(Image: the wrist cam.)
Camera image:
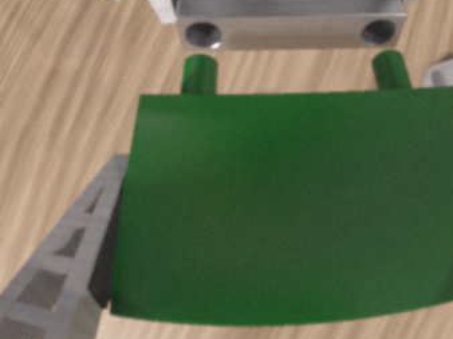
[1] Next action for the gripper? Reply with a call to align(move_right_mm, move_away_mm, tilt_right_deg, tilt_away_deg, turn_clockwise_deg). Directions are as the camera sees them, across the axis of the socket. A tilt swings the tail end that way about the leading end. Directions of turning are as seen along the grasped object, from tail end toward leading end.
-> align(0.0, 0.0, 0, 0, 0)
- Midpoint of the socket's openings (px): (293, 34)
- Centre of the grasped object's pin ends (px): (296, 61)
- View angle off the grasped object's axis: 52°
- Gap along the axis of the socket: 8.4 mm
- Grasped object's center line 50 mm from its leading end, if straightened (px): (313, 288)
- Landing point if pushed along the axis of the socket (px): (293, 34)
